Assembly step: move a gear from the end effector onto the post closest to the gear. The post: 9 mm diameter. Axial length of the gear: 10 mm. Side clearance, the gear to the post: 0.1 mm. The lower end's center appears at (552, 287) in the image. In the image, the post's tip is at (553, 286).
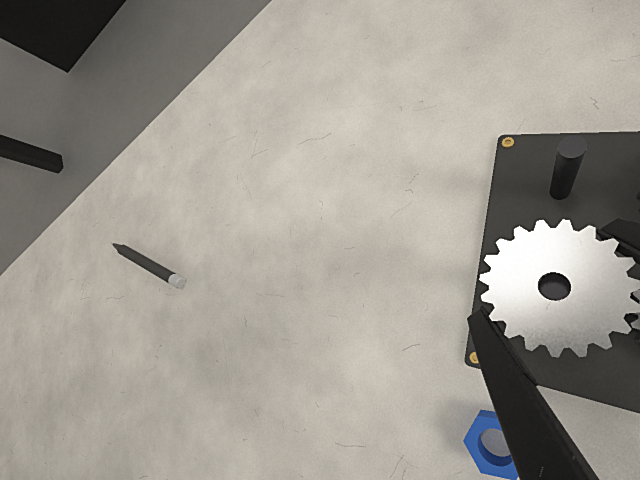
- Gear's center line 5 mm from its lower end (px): (553, 287)
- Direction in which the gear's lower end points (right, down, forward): [0.49, 0.17, 0.86]
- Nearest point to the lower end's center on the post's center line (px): (554, 285)
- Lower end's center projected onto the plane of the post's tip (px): (551, 288)
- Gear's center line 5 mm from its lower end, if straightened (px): (553, 287)
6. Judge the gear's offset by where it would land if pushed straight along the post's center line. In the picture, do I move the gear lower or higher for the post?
Move it higher in the picture.
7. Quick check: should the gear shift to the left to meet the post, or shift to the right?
It should shift to the right.
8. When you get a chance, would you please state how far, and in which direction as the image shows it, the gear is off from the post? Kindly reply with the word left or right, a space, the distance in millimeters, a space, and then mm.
left 0.8 mm
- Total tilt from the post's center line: 0°
